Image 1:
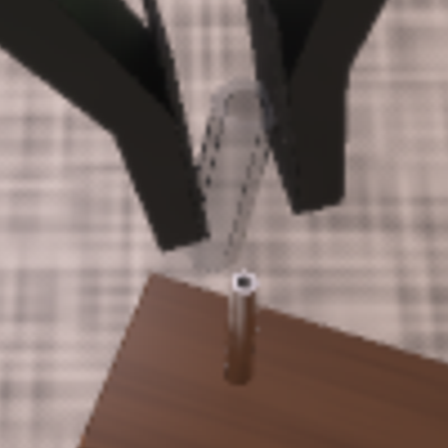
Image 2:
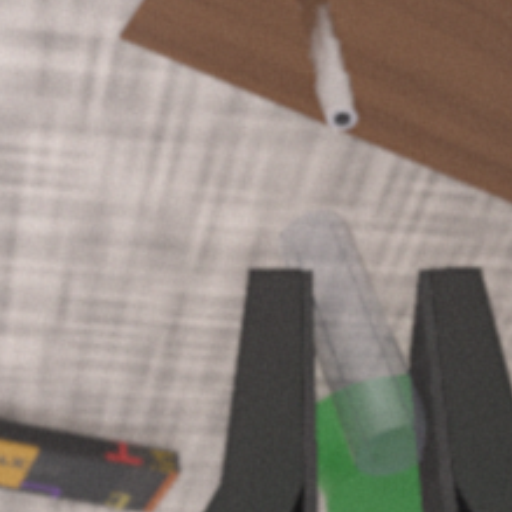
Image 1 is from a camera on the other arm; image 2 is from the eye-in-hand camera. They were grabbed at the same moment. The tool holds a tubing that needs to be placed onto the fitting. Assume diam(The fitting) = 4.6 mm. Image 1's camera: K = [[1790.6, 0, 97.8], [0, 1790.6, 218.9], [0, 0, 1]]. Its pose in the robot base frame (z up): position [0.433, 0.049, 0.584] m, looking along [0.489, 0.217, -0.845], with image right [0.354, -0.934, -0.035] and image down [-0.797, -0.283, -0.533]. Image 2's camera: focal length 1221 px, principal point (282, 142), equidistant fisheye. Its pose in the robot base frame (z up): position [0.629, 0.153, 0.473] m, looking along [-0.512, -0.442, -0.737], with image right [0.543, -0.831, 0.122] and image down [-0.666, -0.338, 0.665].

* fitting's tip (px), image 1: (244, 282)
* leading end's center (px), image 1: (211, 245)
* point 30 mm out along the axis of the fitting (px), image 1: (252, 165)
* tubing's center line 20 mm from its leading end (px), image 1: (233, 157)
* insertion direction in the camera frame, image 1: [0.03, 0.53, 0.85]
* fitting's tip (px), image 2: (342, 119)
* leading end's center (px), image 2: (313, 235)
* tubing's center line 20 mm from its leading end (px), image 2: (364, 369)
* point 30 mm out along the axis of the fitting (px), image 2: (386, 305)
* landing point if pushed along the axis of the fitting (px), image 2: (294, 138)
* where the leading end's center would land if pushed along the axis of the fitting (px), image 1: (208, 306)
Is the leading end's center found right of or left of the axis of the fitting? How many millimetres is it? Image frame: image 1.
4.9 mm left
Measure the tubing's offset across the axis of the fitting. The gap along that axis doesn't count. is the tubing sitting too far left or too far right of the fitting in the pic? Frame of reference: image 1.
too far left
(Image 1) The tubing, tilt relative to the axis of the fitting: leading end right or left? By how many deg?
7 degrees left
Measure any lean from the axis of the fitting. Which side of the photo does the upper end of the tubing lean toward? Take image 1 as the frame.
The right.
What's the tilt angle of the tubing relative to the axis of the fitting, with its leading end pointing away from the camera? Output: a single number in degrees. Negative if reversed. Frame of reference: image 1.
-3
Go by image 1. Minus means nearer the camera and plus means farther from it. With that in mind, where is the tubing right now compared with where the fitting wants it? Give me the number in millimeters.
-4.2 mm
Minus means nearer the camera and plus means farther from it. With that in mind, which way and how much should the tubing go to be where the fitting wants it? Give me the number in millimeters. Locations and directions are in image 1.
+4.2 mm
